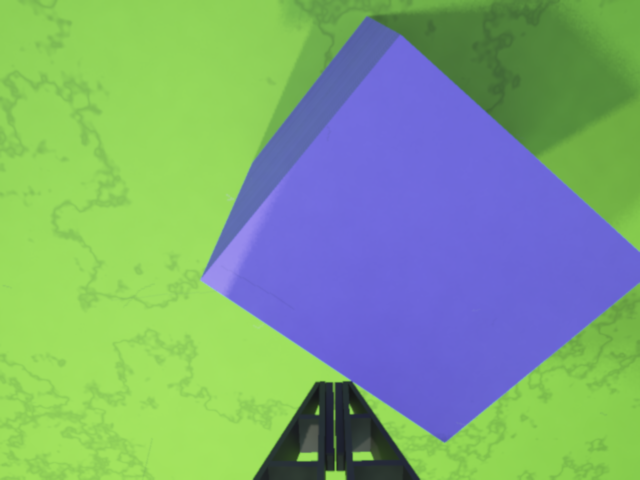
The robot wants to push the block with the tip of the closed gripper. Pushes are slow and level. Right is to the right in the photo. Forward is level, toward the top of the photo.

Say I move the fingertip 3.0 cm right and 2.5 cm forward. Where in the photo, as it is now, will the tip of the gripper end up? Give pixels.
[439, 318]

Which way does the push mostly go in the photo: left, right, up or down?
right

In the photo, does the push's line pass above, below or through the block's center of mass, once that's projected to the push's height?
Below it

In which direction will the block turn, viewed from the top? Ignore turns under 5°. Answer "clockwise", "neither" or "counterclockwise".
counterclockwise
